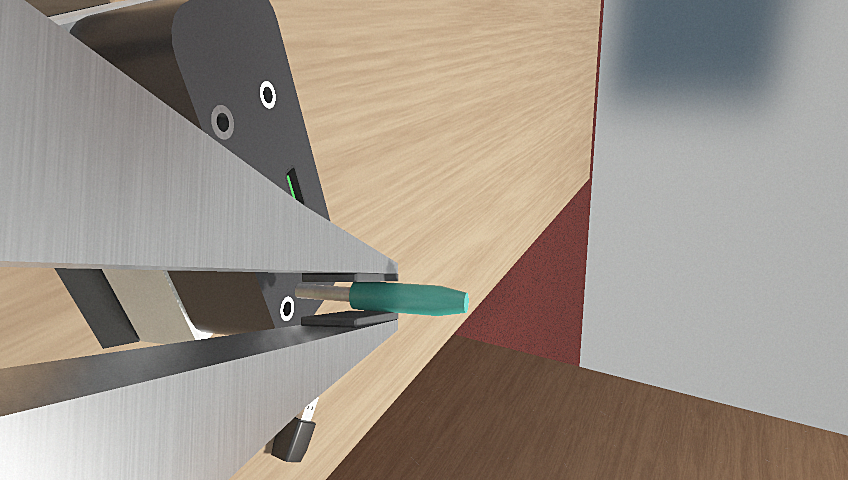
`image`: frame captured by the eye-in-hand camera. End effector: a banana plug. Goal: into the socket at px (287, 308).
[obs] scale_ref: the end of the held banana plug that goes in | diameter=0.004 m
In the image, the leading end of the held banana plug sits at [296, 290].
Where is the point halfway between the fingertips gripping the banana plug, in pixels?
[375, 296]
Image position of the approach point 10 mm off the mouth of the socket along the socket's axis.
[317, 311]
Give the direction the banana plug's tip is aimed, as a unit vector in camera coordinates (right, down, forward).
[-0.94, -0.03, 0.33]
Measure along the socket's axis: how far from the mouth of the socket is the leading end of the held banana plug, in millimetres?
6.9 mm
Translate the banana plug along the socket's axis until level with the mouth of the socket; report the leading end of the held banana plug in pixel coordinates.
[275, 289]
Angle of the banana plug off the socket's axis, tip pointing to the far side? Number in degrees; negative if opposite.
0
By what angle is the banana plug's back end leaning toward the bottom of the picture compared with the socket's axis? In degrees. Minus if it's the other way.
0
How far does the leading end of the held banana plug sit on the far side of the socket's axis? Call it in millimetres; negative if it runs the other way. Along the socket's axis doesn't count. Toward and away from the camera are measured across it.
-7.2
